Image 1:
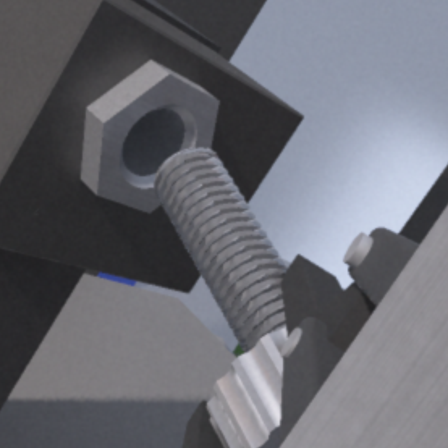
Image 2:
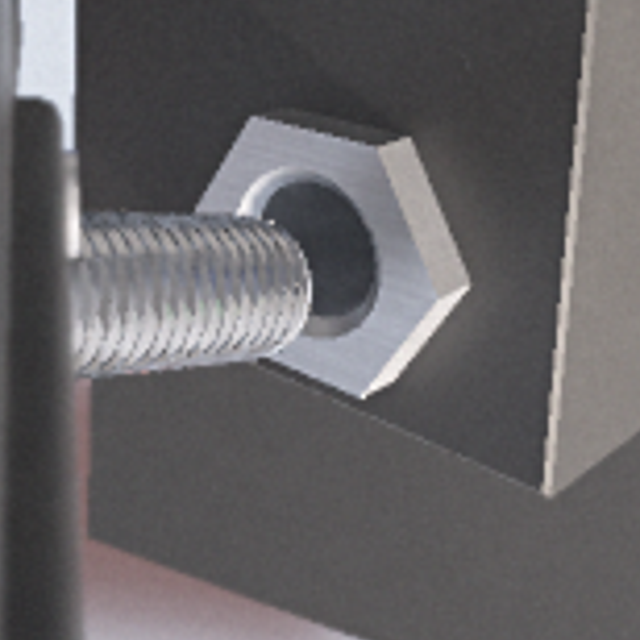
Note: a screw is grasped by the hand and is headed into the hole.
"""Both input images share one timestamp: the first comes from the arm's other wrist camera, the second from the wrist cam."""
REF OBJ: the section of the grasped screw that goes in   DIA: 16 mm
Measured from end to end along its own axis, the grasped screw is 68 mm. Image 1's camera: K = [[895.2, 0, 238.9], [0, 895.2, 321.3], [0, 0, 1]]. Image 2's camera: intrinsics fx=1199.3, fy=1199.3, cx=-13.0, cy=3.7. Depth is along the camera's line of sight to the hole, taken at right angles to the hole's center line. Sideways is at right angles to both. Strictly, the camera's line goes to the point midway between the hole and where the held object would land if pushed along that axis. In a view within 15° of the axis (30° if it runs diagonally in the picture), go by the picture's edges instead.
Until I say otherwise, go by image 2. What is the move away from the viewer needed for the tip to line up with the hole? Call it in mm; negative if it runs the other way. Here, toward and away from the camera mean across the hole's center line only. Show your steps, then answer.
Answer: Image 2: tip at x=253, y=285, hole at x=304, y=252
Image 1: tip at x=185, y=173, hole at x=159, y=147
Let g be the gap along the axis, d the offset away from image 2's camera, and s the offset downward in image 2
s ≈ 1.3 mm
In image 2 it looks 6.7 mm out along the axis: 0.64 g + 0.77 d - 0.01 s = 6.7
In image 1 it looks 0.5 mm across the axis (down is positive): -0.72 d - 0.7 s = 0.5
Solving: g = 12.8 mm, d = -2.0 mm
Final answer: 2.0

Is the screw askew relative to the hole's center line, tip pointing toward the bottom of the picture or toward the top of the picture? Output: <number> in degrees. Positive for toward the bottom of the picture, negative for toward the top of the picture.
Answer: 10

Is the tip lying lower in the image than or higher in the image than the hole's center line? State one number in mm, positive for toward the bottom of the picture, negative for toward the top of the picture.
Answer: 1.3

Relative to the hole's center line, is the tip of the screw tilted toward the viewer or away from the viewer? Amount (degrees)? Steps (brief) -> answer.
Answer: Tip at x=253, y=285
30 mm back along its center line: x=78, y=292
If it were straight, that would be at x=58, y=362
The difference has a component of 34.8 px toward the viewer
At about 6.52 px/mm, that's 34.8 / 6.52 = 5.3 mm
Its back end leans asin(5.3 / 30) = 10° that way, so its tip points away from the viewer
Final answer: away, 10°
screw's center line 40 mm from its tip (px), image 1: x=269, y=314
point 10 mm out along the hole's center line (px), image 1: x=184, y=169
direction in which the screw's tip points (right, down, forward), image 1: [-0.43, -0.76, 0.49]
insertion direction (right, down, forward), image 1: [-0.61, -0.59, 0.53]
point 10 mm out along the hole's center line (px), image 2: x=252, y=272
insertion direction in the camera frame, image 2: [0.77, -0.10, 0.63]
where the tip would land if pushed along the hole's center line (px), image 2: x=321, y=258
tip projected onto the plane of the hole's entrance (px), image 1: x=152, y=144

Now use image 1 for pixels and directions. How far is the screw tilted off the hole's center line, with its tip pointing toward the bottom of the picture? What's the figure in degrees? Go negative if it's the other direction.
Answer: -15

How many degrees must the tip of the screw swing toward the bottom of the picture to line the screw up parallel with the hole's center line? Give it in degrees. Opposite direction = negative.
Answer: 15
